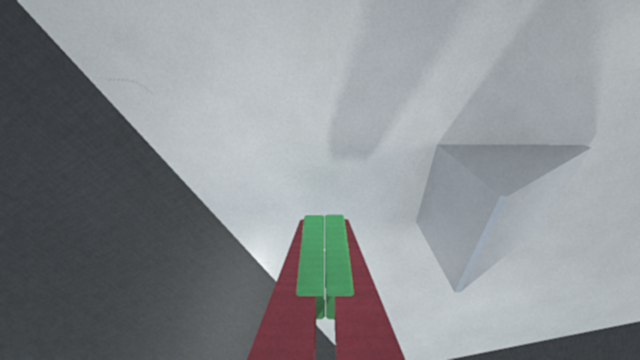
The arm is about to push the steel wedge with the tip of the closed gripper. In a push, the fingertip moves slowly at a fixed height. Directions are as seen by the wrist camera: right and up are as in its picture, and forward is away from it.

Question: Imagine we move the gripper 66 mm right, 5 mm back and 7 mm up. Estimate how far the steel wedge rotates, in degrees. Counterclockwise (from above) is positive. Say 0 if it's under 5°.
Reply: 0

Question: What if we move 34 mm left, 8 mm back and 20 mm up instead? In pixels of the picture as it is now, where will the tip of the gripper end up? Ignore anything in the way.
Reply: (231, 177)

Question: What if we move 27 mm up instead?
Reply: (324, 159)

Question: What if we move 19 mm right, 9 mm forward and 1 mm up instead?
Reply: (367, 219)

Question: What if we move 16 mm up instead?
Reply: (324, 186)

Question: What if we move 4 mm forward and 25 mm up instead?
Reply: (325, 163)

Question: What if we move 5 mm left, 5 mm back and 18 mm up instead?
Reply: (311, 181)
